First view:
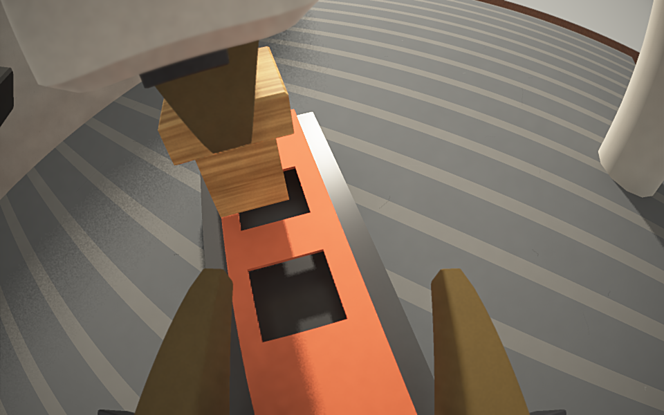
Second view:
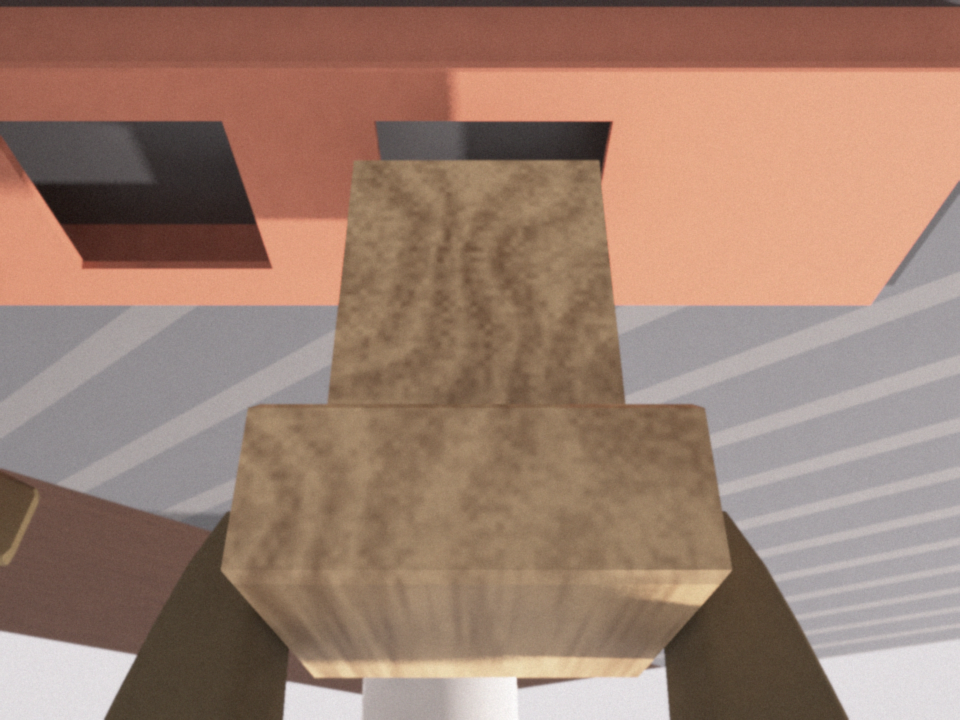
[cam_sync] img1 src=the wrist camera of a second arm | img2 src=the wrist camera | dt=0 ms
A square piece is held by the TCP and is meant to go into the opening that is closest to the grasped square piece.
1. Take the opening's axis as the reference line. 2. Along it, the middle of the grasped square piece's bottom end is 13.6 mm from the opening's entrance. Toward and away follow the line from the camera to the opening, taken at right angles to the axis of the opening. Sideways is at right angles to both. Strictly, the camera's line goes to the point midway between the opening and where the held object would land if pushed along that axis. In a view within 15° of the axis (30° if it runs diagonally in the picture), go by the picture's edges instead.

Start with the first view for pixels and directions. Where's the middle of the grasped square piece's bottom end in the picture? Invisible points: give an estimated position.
(250, 185)
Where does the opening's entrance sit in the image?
(269, 196)
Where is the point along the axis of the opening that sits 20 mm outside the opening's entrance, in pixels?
(262, 168)
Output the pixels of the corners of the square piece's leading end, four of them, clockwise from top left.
(218, 172), (275, 157), (287, 199), (222, 217)
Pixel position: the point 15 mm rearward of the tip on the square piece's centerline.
(243, 163)
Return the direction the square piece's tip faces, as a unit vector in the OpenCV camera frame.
[0.05, 0.64, 0.76]
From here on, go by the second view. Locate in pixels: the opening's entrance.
(491, 203)
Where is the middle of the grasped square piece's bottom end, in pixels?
(476, 235)
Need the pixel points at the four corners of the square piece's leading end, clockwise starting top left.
(361, 160), (591, 160), (569, 296), (383, 296)
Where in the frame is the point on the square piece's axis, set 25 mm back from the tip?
(476, 377)
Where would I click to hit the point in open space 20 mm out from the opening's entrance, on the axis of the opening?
(492, 299)
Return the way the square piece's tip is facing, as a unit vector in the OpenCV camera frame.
[0.00, -0.85, 0.53]
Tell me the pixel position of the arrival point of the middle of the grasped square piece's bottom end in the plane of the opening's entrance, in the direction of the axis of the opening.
(476, 170)
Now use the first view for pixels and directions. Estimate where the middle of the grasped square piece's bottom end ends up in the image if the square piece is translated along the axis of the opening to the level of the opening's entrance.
(256, 203)
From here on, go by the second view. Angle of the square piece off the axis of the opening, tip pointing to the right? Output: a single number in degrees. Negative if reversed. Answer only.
0
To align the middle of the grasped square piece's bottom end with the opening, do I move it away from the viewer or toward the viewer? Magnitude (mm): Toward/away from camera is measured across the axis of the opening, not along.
7.7 mm away
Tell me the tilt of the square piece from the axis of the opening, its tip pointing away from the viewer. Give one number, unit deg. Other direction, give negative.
0
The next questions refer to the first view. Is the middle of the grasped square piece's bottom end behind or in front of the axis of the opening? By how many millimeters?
2.1 mm in front
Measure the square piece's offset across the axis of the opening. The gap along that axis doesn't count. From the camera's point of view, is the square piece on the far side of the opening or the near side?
The near side
